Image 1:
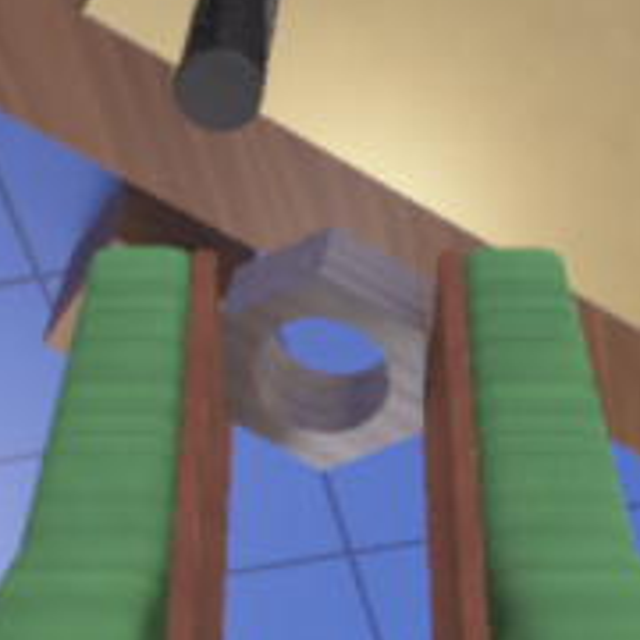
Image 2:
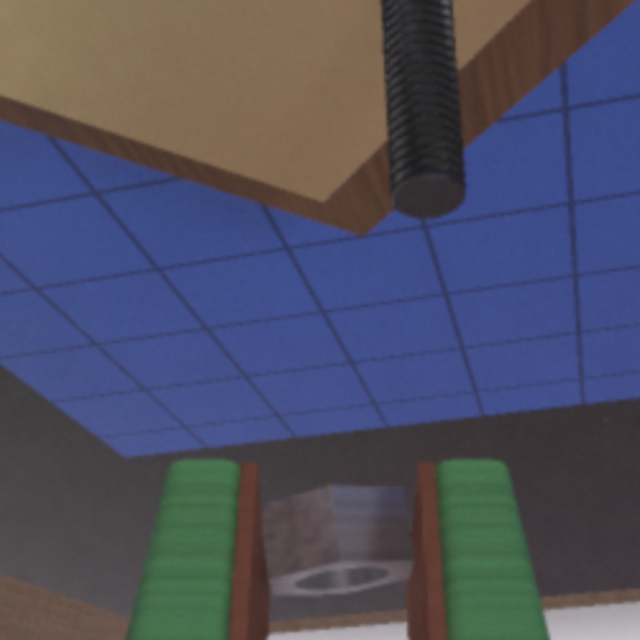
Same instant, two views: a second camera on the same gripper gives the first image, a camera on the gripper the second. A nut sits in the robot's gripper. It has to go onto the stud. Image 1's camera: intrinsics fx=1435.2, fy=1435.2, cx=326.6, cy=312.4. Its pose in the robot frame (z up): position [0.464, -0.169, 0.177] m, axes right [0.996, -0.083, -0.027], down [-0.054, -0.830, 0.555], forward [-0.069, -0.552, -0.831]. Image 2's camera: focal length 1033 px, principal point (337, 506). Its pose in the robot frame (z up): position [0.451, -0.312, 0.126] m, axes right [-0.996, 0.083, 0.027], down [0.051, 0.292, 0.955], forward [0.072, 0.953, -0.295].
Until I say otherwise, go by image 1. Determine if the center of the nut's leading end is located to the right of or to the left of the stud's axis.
right
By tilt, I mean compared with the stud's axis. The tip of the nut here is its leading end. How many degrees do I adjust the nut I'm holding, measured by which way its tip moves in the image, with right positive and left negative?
-6.0°
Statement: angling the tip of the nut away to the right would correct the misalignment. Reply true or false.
false
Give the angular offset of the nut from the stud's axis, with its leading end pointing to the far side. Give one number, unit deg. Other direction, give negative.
1.0
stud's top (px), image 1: (218, 92)
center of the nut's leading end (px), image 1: (334, 319)
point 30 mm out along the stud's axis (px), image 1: (178, 281)
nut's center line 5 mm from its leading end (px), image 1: (324, 361)
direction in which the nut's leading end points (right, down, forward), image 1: [0.13, -0.52, 0.84]
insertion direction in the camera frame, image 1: [0.03, -0.56, 0.83]
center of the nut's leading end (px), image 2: (332, 506)
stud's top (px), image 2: (428, 199)
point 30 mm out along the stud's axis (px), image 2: (445, 477)
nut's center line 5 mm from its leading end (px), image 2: (339, 559)
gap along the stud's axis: 33 mm
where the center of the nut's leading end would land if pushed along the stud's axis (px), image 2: (324, 195)
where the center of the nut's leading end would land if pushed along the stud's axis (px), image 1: (343, 104)
